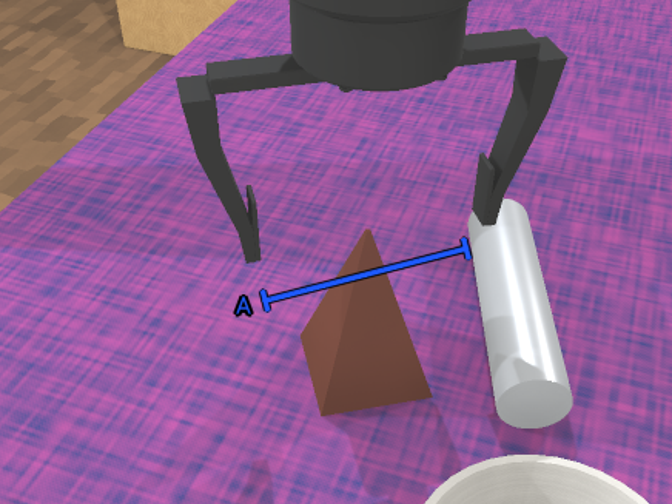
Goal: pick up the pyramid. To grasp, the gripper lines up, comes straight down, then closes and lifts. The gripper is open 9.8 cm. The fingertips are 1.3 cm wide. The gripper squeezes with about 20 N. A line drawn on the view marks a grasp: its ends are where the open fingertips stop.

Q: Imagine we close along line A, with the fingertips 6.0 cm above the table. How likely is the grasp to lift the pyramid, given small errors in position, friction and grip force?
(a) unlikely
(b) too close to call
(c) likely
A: c
